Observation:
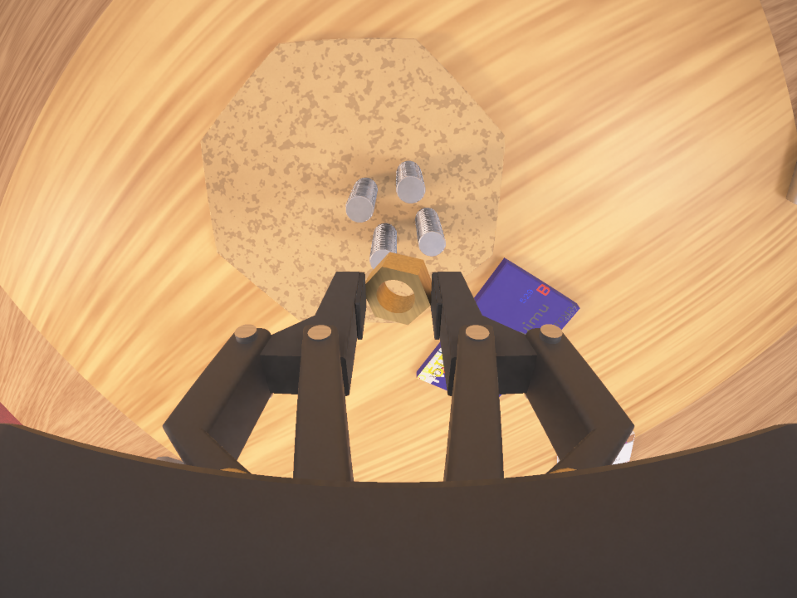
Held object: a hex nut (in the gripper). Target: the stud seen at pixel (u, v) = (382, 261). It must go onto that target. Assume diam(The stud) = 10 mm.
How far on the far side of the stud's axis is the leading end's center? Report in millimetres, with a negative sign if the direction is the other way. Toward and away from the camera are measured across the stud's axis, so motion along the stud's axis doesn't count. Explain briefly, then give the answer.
Leading end at (402, 280), stud at (382, 261)
Gap along the axis ≈ 32.5 mm
Pushed straight on, it lands at (401, 236)
Its miss has a component of 25.7 px towards the camera
Scale that way ≈ 2.58 px/mm
Offset = 25.7 / 2.58 = 10.0 mm
Final answer: -10.0
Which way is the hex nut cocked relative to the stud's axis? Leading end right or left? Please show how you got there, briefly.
Leading end at (402, 280)
10 mm back along its center line: (394, 300)
If it were straight, that would be at (402, 298)
The difference has a component of 8.3 px left
At about 3.93 px/mm, that's 8.3 / 3.93 = 2.1 mm
Its tail end leans asin(2.1 / 10) = 12° that way, so its leading end points right
Final answer: Right
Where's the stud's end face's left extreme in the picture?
(369, 261)
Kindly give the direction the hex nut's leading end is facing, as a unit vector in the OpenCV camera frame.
[0.21, -0.54, 0.81]
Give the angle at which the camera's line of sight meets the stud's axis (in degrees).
25
